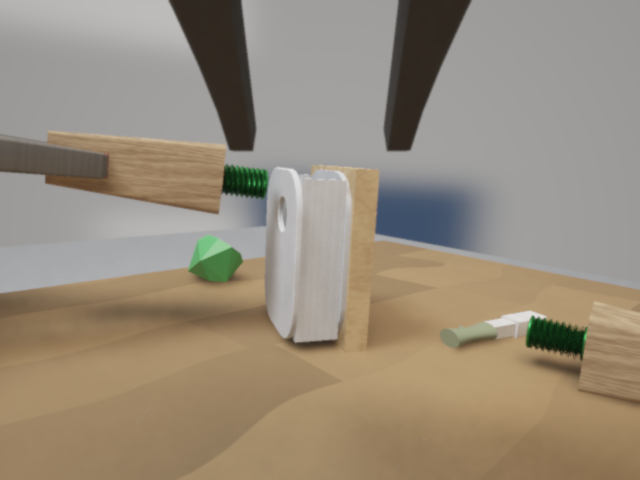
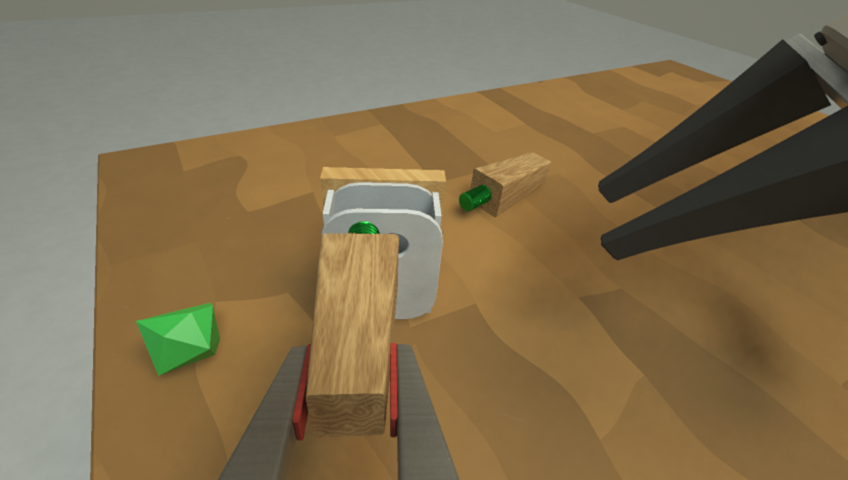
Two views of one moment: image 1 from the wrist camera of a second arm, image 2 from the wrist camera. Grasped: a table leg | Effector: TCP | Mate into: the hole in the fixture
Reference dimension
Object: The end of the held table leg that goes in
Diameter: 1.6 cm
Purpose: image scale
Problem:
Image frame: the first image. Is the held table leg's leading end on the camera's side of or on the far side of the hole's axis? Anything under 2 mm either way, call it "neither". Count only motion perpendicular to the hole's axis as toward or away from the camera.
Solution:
far side
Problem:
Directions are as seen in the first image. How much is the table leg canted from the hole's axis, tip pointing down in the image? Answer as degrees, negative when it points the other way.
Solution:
5
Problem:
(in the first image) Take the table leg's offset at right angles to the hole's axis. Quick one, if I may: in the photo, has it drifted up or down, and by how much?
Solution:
Up, 14 mm
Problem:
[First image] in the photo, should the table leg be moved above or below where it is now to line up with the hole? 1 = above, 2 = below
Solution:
2
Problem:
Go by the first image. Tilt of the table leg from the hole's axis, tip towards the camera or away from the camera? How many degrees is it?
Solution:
away, 1°
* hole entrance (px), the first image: (282, 214)
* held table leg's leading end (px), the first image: (264, 184)
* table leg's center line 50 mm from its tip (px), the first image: (160, 171)
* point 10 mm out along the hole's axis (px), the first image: (262, 213)
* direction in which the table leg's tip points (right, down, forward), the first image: [0.93, 0.08, 0.35]
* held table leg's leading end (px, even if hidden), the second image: (363, 234)
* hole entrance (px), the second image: (392, 246)
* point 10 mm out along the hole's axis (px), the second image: (392, 259)
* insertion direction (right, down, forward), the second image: [-0.05, -0.65, 0.76]
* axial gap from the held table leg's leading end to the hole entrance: 6 mm
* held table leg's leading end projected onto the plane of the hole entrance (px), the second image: (364, 225)
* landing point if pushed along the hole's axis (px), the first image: (276, 184)
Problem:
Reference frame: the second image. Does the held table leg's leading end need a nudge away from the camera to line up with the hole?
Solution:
yes
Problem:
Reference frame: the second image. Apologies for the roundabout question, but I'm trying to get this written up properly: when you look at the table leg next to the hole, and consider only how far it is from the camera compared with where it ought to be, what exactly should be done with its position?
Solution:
Move it farther from the camera
